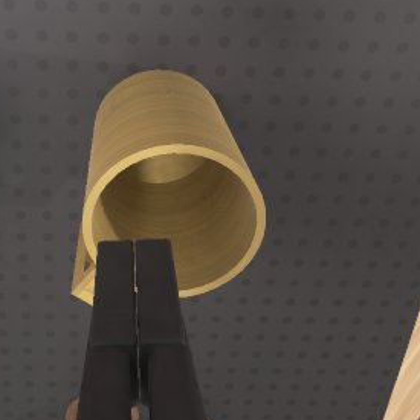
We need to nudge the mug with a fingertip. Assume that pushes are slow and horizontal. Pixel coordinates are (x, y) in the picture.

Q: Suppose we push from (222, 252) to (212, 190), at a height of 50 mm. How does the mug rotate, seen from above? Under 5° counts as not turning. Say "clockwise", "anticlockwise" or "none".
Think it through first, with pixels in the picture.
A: In the picture, it goes mostly up.
The center of mass is at (155, 172). Projected to the push's height, it's at (157, 186).
The push's line passes right of the center of mass.
Pushing up, right of the center of mass, turns it counterclockwise.
Answer: anticlockwise
